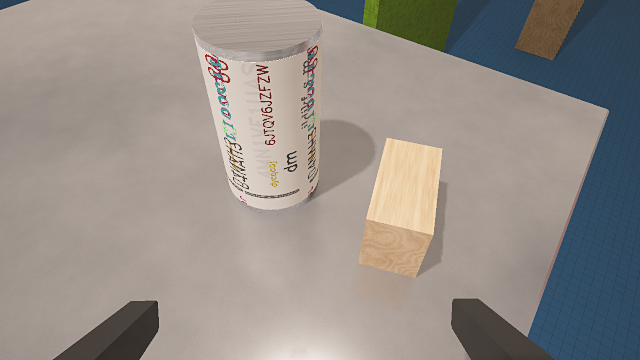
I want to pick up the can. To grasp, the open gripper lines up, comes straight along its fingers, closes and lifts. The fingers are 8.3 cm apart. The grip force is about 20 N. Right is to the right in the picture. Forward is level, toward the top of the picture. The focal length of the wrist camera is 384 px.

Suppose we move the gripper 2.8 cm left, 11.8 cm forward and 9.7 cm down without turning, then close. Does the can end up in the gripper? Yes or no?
No

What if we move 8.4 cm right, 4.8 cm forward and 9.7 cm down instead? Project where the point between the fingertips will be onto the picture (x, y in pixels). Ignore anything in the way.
[459, 302]
